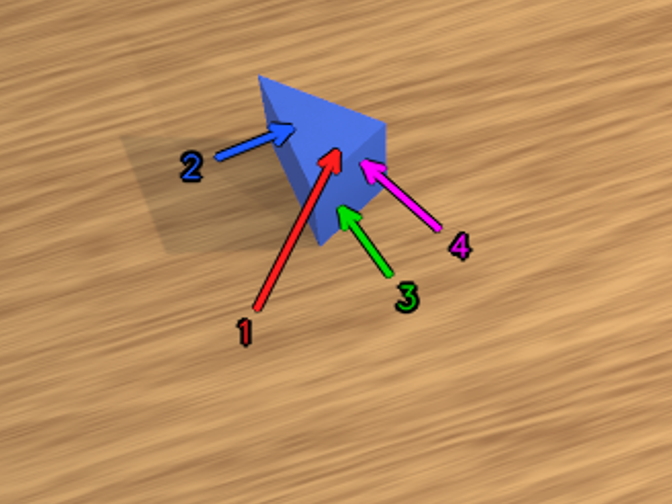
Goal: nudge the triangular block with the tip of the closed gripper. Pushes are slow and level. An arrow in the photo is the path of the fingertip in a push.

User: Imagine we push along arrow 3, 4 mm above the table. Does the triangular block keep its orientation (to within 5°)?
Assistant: Yes
